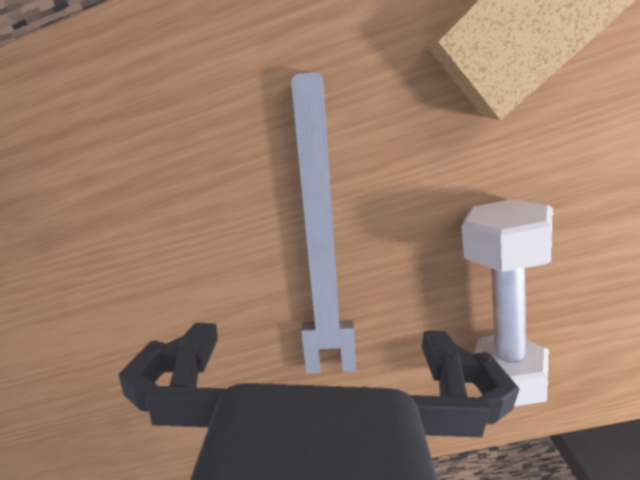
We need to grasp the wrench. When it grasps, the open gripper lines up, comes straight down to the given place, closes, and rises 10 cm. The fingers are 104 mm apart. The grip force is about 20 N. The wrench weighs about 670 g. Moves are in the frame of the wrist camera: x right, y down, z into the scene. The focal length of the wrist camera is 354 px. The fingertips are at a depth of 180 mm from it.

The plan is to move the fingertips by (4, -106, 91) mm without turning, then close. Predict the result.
It swings in the fingers, since they grip too far from its center of mass.

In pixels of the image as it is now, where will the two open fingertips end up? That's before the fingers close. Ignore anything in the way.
(257, 161) and (393, 165)

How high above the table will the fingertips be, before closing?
8 mm

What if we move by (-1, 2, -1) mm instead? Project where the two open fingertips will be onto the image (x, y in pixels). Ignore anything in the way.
(215, 335) and (421, 342)

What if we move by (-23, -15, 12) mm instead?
(180, 298) and (372, 304)
